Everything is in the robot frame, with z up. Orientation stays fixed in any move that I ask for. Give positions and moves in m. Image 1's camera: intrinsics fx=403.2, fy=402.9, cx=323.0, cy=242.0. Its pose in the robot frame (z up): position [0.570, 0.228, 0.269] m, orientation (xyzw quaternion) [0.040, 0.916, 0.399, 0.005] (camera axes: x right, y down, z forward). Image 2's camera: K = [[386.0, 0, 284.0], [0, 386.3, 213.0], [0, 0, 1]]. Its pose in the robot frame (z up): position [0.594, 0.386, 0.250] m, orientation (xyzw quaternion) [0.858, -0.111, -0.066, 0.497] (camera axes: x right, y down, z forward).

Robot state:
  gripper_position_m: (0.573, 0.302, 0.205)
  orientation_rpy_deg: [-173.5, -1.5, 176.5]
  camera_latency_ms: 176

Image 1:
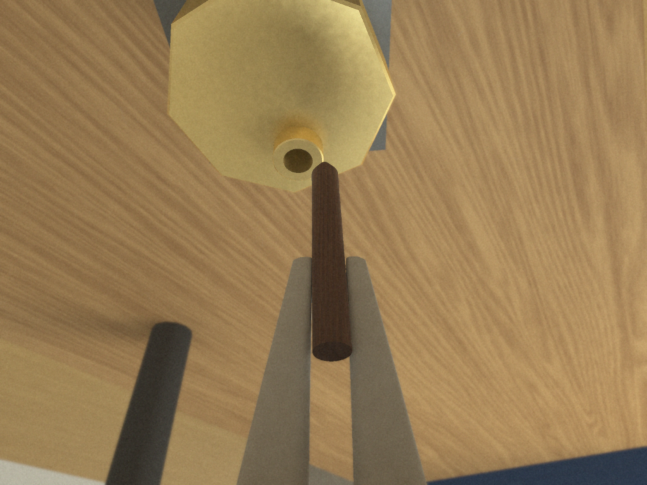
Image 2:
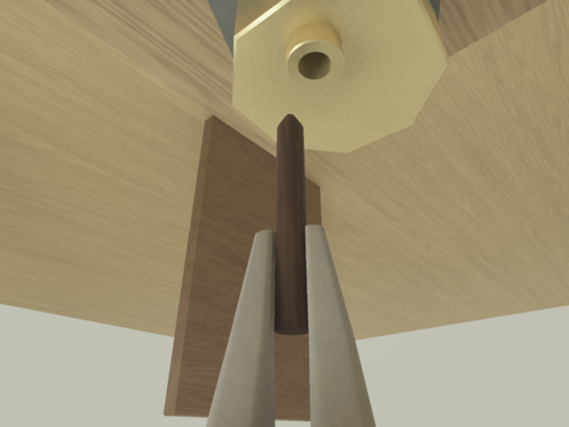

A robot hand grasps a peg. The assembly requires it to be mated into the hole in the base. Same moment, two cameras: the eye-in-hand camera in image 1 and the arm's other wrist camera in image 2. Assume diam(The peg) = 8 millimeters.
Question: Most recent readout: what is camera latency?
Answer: 176 ms
